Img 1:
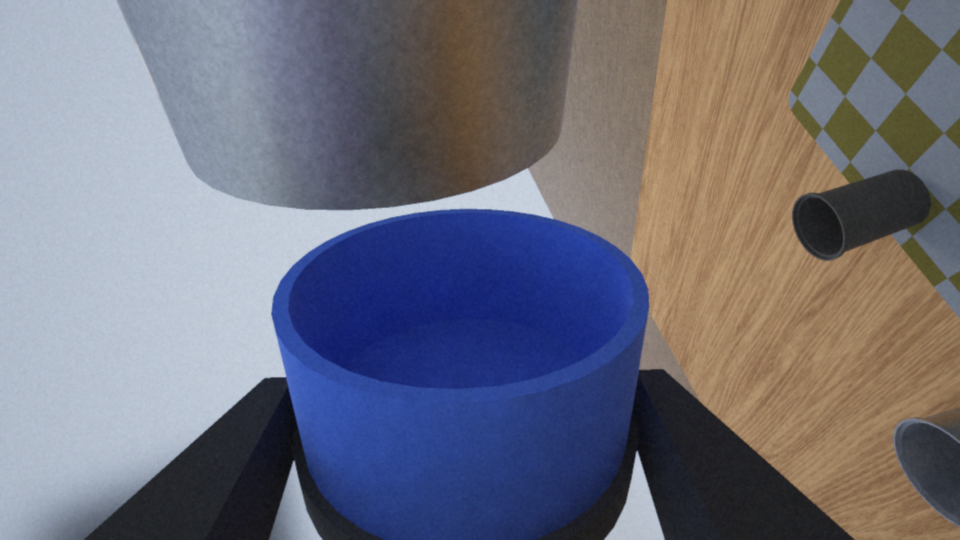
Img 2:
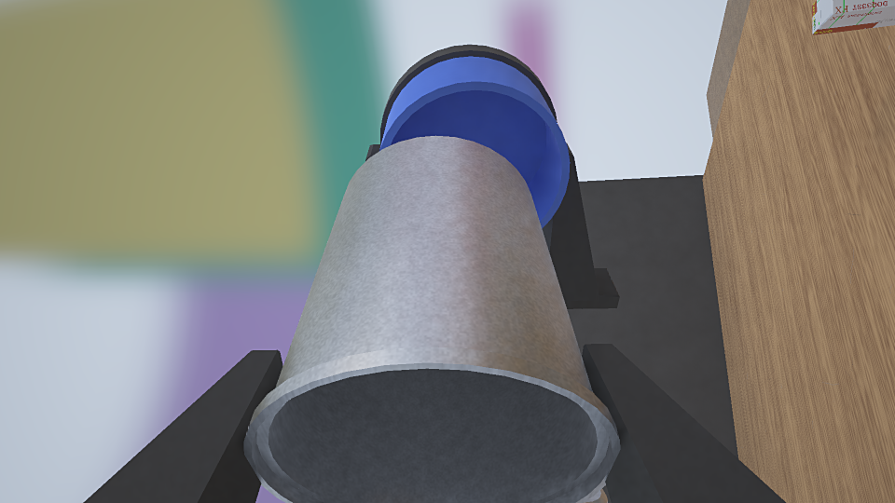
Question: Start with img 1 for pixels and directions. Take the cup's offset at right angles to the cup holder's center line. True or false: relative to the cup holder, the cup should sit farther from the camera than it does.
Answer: False
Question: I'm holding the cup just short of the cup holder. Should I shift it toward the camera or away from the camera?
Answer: I should shift it toward the camera.
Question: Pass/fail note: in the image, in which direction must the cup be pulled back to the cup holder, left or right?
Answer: Right
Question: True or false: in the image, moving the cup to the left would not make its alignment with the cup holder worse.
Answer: False
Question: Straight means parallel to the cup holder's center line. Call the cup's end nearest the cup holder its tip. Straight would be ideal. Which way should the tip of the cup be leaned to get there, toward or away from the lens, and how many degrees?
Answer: Toward the lens, 7.1°
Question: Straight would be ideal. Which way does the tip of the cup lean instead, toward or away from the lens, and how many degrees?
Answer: Away from the lens, 7.1°
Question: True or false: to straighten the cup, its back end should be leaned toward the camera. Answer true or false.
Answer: false
